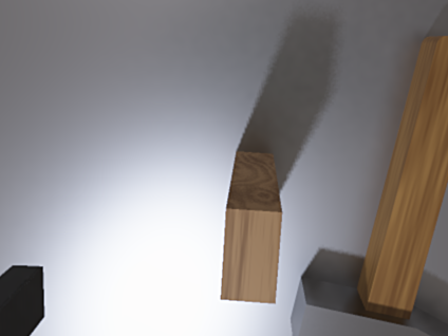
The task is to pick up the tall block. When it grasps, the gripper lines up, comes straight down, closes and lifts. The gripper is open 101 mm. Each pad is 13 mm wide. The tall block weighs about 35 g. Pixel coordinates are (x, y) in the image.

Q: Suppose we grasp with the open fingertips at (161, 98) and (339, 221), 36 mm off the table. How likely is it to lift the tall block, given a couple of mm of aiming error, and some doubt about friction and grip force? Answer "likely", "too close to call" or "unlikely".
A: unlikely
